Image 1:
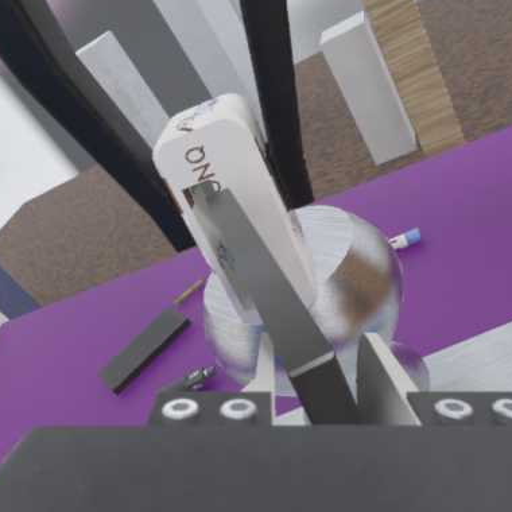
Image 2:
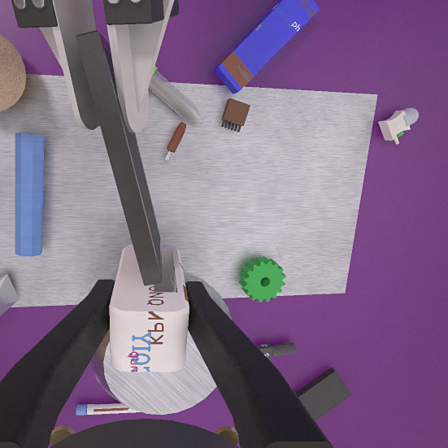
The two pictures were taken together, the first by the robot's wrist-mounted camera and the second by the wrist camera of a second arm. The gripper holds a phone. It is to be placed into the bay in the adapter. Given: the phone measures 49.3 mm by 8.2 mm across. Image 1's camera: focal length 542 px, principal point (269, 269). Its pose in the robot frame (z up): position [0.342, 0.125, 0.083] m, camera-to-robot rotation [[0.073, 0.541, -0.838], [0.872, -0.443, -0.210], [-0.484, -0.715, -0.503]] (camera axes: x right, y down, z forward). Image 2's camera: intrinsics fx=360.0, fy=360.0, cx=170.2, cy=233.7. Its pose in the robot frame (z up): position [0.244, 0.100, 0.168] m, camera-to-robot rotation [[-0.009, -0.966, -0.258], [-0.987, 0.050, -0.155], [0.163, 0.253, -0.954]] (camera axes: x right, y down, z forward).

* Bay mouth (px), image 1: (228, 249)
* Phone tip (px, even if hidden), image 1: (246, 255)
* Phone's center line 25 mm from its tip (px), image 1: (262, 286)
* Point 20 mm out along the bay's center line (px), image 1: (224, 280)
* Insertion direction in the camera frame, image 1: [0.00, -0.50, 0.86]
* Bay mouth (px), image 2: (164, 267)
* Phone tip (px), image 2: (154, 261)
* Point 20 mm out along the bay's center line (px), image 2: (166, 229)
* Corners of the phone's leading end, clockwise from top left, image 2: (148, 245), (160, 243), (161, 282), (145, 285)
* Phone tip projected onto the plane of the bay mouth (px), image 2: (154, 264)
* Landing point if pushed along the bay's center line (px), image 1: (246, 253)
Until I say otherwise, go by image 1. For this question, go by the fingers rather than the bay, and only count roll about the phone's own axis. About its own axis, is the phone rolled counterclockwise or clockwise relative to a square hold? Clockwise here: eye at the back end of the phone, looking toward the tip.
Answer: Counterclockwise
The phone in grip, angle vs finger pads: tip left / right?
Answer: Left
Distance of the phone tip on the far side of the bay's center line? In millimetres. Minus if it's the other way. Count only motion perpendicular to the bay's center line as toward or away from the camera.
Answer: 0.6
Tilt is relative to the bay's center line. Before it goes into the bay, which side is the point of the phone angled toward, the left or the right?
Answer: It's angled toward the left.
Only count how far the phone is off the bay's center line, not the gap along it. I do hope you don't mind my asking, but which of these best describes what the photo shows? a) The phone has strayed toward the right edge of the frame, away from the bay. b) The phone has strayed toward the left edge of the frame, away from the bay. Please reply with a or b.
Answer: a
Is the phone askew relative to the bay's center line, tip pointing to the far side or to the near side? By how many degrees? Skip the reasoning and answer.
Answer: 8° to the far side
